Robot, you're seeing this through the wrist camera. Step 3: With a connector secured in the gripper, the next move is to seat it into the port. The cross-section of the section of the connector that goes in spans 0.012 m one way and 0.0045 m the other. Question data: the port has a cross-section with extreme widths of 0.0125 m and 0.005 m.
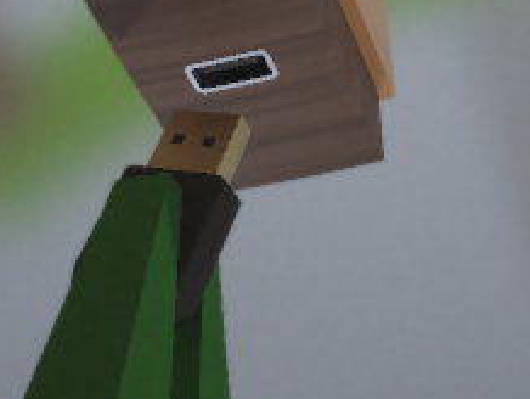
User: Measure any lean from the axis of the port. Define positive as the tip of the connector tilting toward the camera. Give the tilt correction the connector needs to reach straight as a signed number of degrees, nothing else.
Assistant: -11

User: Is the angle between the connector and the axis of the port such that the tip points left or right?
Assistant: Right

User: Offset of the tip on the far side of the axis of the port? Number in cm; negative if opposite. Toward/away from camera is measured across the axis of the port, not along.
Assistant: 0.08

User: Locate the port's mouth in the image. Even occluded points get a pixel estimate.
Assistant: [231, 72]

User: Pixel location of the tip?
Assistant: [212, 120]

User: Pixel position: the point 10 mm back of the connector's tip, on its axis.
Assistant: [188, 172]

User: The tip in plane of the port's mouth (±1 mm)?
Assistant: No

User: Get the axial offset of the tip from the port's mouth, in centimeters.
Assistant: 1.04

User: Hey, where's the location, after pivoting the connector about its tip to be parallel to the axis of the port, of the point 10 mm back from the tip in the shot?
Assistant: [206, 169]

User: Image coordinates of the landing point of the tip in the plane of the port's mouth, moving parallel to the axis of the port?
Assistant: [218, 74]
